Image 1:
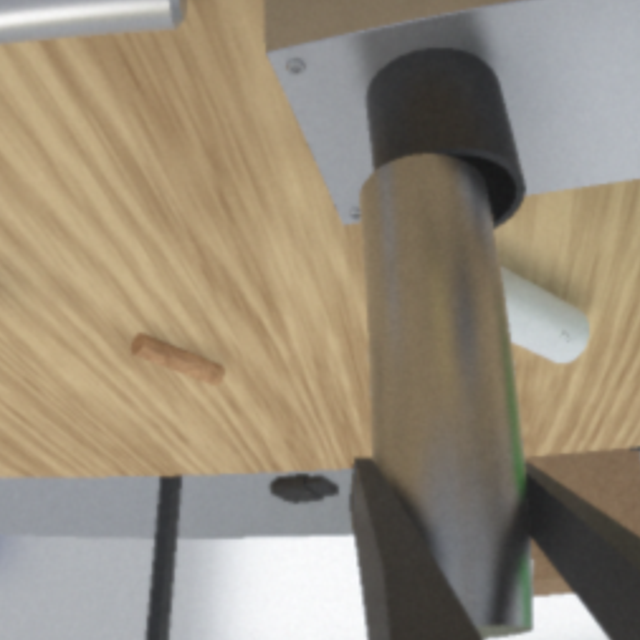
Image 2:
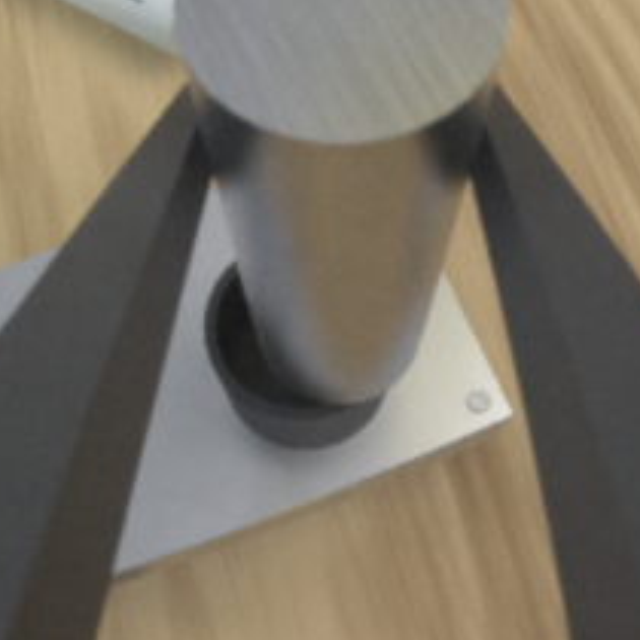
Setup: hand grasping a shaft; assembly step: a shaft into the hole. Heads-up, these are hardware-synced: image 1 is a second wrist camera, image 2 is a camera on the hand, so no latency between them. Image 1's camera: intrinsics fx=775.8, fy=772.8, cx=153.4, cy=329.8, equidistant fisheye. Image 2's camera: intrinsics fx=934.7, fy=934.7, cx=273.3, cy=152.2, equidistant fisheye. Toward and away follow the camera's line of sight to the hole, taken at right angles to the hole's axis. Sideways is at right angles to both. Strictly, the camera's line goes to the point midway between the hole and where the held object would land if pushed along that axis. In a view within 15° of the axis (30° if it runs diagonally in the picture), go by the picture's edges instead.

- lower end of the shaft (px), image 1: (422, 196)
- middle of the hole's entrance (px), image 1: (451, 198)
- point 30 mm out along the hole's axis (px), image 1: (468, 320)
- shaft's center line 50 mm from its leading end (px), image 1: (445, 414)
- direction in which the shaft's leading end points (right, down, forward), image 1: [0.09, -0.88, 0.46]
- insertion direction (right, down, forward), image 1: [0.09, -0.88, 0.46]
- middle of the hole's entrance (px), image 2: (301, 323)
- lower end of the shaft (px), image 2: (339, 324)
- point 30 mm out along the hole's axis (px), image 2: (293, 260)
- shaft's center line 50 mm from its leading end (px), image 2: (340, 200)
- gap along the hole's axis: 0.1 mm
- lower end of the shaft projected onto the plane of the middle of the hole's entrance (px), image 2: (339, 324)
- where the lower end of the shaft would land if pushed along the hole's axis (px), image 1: (422, 195)
